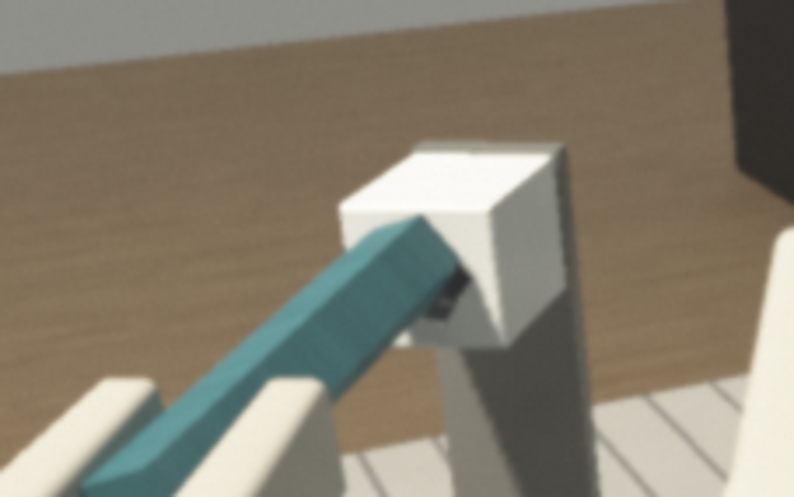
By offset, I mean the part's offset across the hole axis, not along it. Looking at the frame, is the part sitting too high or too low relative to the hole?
Too high
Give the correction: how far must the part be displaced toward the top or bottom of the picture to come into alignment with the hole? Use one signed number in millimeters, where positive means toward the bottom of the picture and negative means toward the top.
+4 mm
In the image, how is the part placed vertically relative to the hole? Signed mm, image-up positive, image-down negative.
+4 mm
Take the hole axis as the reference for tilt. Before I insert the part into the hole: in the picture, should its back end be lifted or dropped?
Lifted
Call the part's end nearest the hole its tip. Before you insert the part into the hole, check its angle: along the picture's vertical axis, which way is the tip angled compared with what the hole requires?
Up
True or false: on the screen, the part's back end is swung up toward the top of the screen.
False
